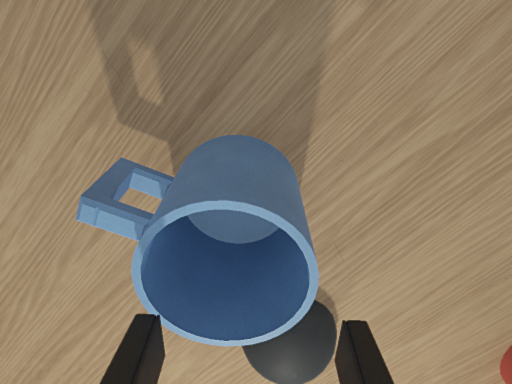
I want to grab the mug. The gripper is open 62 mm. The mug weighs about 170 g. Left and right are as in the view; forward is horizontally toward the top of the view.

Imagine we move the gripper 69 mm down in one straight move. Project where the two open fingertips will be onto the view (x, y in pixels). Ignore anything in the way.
(196, 229) and (311, 232)

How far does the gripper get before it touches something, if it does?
About 19 mm

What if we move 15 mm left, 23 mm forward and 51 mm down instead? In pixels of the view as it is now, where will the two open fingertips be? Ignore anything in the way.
(152, 208) and (287, 213)

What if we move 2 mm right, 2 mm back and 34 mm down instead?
(188, 276) and (327, 280)

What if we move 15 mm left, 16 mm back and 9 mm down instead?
(137, 342) and (292, 347)
